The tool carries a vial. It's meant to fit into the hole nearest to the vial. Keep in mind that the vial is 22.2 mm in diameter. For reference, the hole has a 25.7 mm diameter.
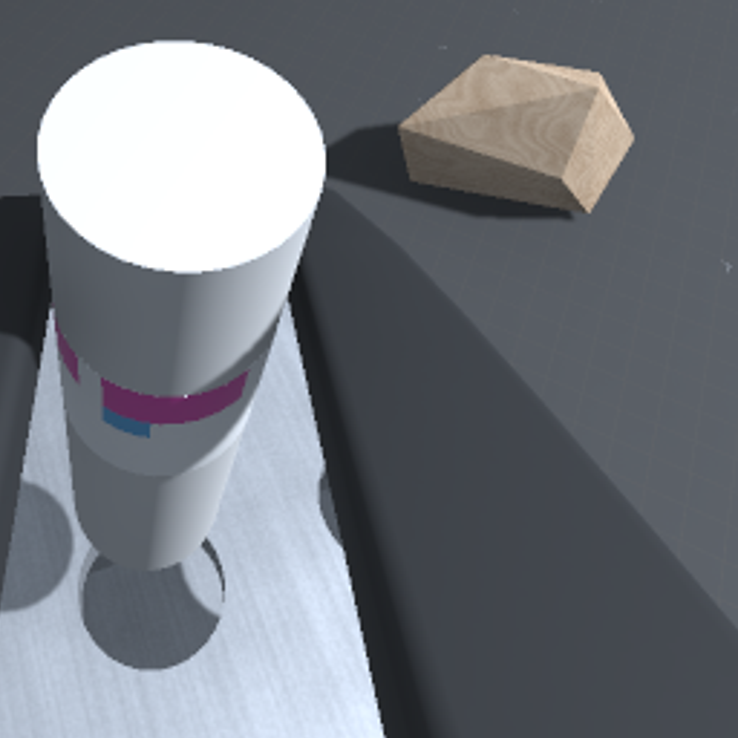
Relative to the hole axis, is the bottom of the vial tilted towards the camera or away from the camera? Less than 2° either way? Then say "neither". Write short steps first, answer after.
If it were straight, the vial would be seen about 22° from end-on
It's seen about 16° from end-on
Its back end leans 22 - 16 = 6° towards the camera, so its bottom points away from the camera
Answer: Away
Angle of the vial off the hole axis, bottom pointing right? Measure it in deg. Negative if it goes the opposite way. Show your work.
Bottom at (146, 493)
50 mm back along its center line: (160, 356)
If it were straight, that would be at (131, 318)
The difference has a component of 24.5 px right
At about 8.91 px/mm, that's 24.5 / 8.91 = 2.7 mm
Its back end leans asin(2.7 / 50) = 3° that way, so its bottom points left
Answer: -3
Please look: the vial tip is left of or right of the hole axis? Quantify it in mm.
Right, 0.4 mm
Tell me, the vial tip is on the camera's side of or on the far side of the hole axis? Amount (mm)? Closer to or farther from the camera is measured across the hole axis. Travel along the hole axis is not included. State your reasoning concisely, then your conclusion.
Bottom at (146, 493), hole at (151, 586)
Gap along the axis ≈ 29.6 mm
Pushed straight in, it lands at (151, 559)
Its miss has a component of 26.2 px away from the camera
Scale that way ≈ 6.06 px/mm
Offset = 26.2 / 6.06 = 4.3 mm
Answer: Far side, 4.3 mm
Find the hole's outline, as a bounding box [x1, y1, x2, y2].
[78, 511, 224, 670]
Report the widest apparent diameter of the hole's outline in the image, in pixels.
159 px
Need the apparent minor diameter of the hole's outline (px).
146 px
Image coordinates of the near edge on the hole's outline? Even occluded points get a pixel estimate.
(158, 670)
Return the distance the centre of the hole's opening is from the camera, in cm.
17.5 cm
